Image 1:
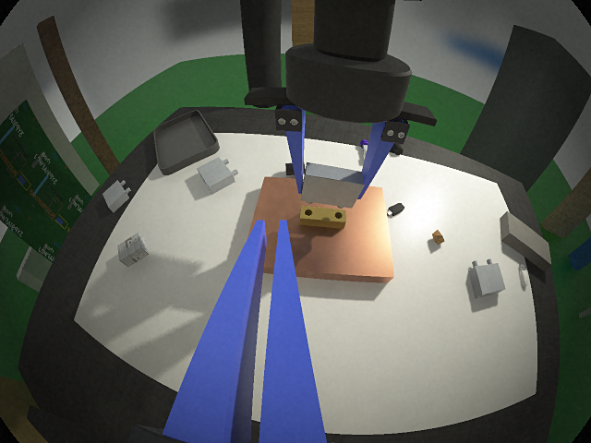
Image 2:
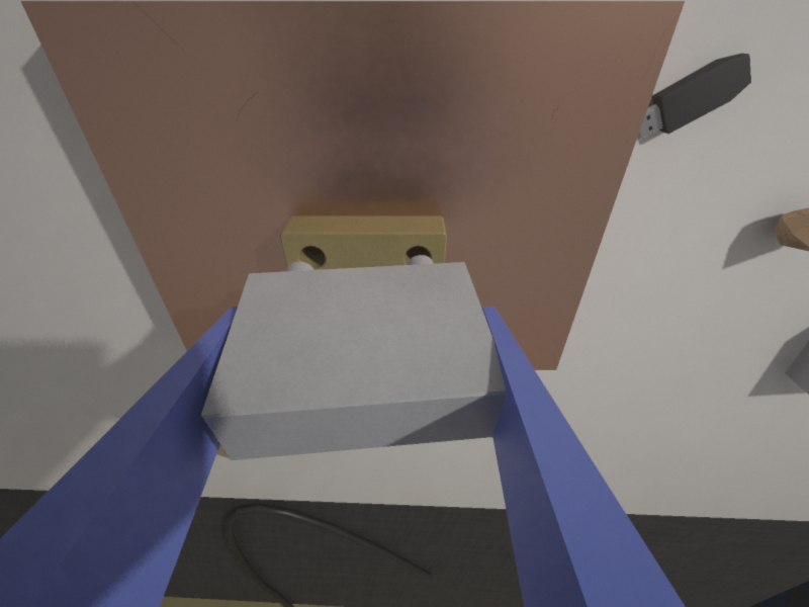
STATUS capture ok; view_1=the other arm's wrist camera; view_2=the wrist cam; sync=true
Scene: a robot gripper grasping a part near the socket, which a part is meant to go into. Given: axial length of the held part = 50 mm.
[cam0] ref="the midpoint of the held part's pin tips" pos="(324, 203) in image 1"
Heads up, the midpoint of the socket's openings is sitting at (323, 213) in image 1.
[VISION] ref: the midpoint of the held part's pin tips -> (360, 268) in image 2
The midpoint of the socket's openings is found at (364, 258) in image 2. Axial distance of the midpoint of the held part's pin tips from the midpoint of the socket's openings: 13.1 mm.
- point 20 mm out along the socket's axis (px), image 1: (325, 202)
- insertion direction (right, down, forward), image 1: [0.00, 0.56, 0.83]
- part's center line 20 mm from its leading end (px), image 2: (362, 317)
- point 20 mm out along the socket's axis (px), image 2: (358, 294)
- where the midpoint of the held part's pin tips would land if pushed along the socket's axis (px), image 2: (364, 246)
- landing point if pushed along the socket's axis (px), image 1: (323, 210)
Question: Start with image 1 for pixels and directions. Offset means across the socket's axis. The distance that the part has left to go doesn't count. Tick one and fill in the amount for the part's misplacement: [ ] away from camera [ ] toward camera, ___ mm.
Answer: Away from camera, 4.1 mm
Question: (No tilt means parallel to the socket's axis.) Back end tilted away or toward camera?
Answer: toward
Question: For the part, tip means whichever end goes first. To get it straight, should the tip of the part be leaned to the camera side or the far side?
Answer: Lean it 5° to the camera side.
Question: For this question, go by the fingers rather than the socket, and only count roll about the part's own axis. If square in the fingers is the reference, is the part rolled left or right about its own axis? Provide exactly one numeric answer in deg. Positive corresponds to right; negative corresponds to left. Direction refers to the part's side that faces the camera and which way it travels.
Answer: 0
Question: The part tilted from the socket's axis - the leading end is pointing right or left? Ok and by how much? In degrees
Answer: 6° left
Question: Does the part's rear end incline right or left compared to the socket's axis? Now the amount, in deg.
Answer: 6° right
